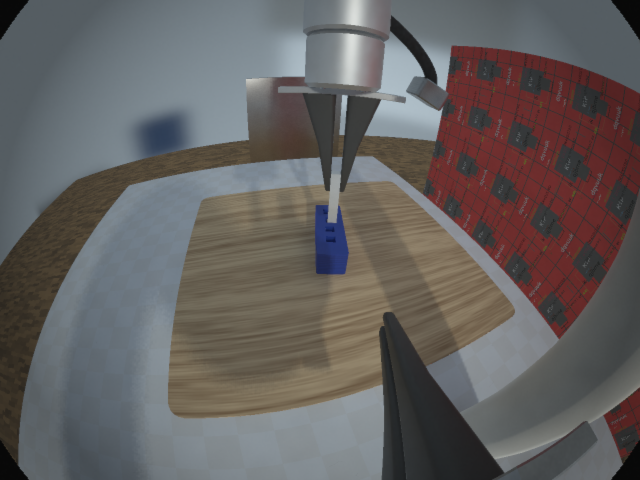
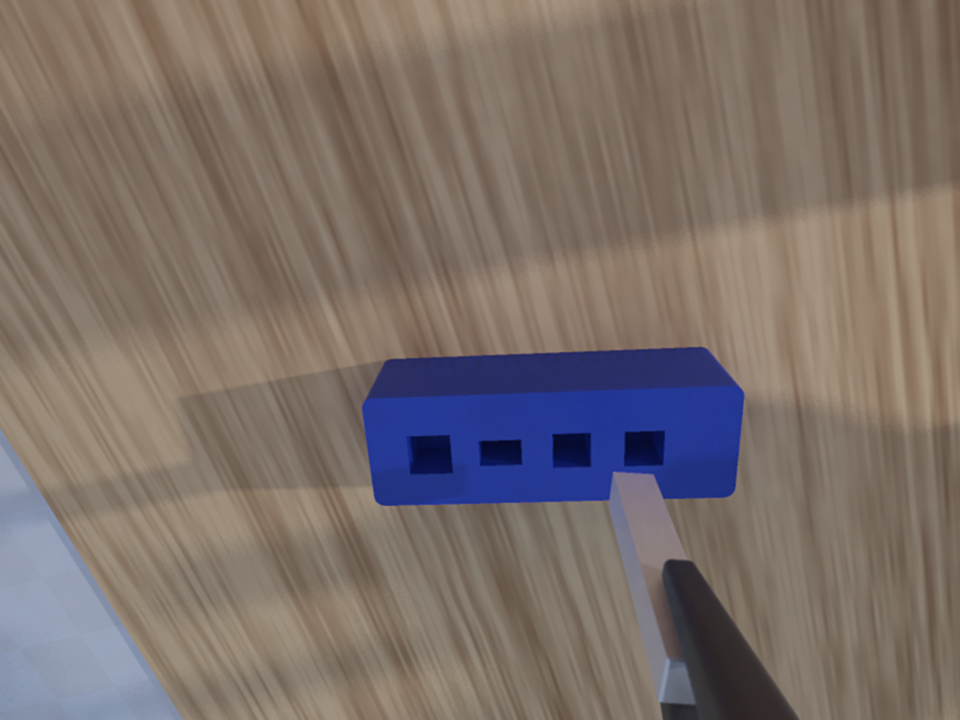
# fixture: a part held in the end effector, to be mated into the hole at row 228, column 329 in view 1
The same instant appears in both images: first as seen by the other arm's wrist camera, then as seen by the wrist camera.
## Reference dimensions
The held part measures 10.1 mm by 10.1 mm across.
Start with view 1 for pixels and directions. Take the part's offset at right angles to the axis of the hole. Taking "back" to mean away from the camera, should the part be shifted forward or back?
back

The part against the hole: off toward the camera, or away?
toward the camera

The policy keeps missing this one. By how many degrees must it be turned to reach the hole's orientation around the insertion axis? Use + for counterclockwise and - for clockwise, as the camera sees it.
6°

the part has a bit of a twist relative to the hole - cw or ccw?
cw

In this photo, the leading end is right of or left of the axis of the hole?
Right

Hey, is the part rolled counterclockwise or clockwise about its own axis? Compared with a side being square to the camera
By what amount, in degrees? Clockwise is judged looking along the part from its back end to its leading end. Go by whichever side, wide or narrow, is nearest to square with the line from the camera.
Hard to tell from this view: somewhere between 36° clockwise and 15° counterclockwise. A closer look or another angle would help.

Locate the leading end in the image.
(332, 220)

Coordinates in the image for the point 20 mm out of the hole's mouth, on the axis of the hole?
(330, 215)

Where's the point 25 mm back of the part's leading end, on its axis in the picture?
(333, 201)

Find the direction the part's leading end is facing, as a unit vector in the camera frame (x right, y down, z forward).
[-0.04, 0.78, 0.62]

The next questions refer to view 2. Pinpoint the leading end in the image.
(630, 489)

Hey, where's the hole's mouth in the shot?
(571, 450)

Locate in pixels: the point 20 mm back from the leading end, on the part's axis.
(645, 537)

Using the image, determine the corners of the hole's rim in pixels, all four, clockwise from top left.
(552, 434), (591, 433), (591, 467), (552, 468)

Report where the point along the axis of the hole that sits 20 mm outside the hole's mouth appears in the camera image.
(578, 488)

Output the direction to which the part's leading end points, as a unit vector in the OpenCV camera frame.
[0.05, -0.36, 0.93]

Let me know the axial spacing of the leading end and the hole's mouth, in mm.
21.5

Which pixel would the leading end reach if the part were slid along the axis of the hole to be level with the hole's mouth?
(617, 448)

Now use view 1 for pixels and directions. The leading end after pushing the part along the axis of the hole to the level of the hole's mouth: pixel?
(330, 235)

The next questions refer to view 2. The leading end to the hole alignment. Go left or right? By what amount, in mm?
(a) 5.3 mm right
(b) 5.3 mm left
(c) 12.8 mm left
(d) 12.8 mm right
c

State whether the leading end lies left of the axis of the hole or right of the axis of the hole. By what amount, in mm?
12.8 mm right
